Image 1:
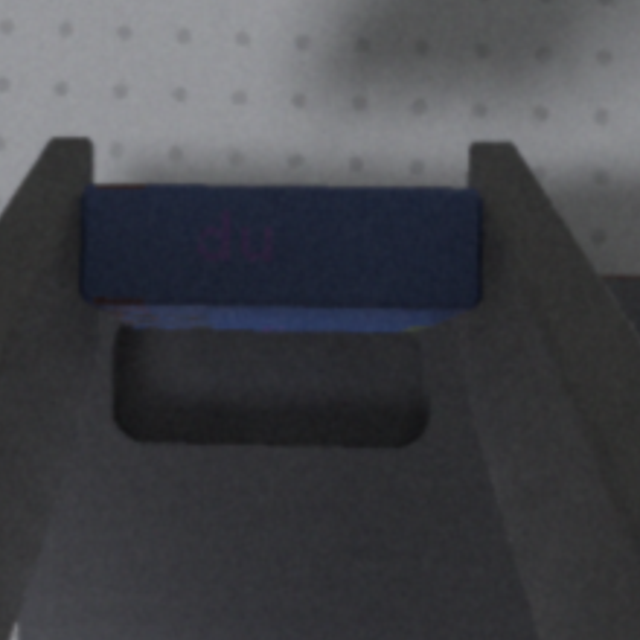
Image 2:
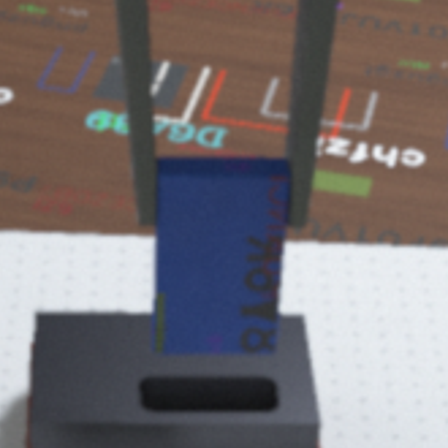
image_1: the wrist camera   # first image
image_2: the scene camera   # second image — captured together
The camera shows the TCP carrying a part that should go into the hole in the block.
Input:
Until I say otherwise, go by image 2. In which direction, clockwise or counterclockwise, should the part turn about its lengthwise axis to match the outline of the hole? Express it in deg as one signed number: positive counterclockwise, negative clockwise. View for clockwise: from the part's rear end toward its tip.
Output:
0

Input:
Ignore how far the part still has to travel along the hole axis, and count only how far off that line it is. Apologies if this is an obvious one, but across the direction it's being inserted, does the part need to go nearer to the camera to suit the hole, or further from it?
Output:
further

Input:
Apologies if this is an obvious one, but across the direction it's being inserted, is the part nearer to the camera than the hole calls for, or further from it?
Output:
nearer
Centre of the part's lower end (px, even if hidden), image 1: [275, 284]
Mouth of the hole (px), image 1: [270, 378]
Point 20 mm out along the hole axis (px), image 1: [270, 376]
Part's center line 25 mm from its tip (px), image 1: [276, 271]
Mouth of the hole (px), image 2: [209, 394]
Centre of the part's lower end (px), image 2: [213, 343]
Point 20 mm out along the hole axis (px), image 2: [212, 344]
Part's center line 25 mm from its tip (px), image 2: [217, 276]
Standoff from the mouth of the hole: 28.8 mm
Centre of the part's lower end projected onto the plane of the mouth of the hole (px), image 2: [209, 416]
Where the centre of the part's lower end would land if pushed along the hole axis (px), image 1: [275, 297]

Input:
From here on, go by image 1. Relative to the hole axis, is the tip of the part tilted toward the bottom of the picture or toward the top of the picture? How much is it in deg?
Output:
0°

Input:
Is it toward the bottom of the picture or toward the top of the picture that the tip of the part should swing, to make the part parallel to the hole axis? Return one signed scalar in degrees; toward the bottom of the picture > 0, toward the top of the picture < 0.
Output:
0
